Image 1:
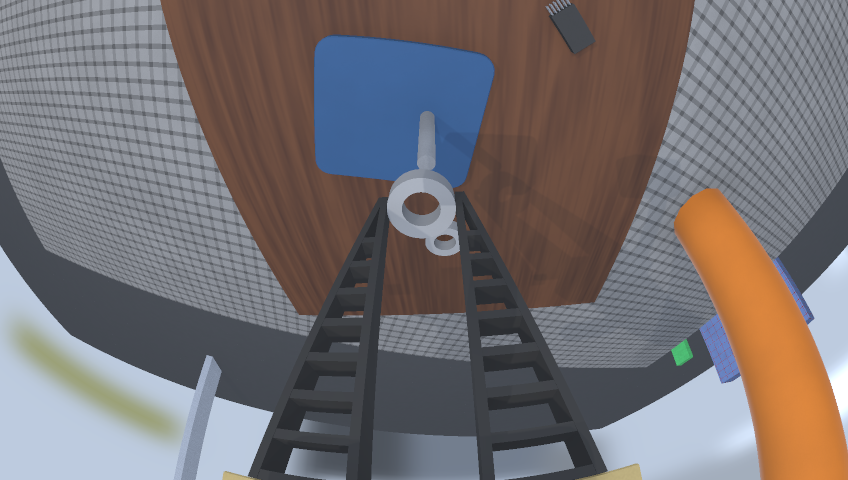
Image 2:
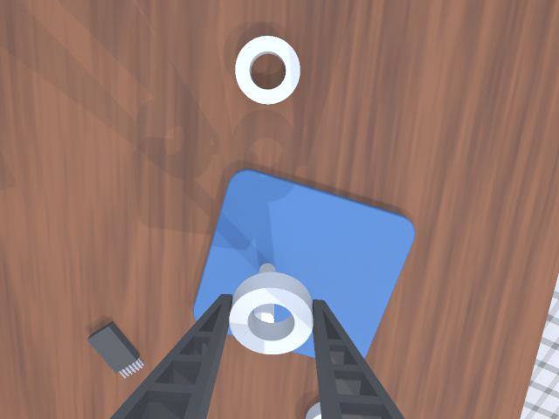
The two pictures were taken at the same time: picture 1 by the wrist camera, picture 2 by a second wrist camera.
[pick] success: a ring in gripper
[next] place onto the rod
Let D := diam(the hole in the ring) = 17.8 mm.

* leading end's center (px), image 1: [421, 199]
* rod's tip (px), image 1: [426, 163]
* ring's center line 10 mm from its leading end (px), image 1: [421, 209]
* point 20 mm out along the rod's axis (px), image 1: [425, 187]
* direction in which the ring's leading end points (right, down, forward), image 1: [-0.01, -0.56, 0.83]
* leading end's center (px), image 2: [272, 305]
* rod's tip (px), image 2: [263, 320]
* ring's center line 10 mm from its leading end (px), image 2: [271, 321]
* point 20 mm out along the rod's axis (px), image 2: [261, 347]
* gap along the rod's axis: 10.8 mm
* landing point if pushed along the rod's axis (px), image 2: [272, 292]
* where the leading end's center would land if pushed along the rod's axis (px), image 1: [422, 186]
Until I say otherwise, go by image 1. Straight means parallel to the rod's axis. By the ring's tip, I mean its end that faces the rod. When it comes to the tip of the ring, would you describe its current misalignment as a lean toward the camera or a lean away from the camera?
Away
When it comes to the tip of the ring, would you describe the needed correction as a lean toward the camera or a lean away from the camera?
Toward
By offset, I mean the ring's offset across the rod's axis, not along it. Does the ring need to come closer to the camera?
Yes.
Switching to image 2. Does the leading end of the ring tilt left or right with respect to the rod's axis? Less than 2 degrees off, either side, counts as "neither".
neither
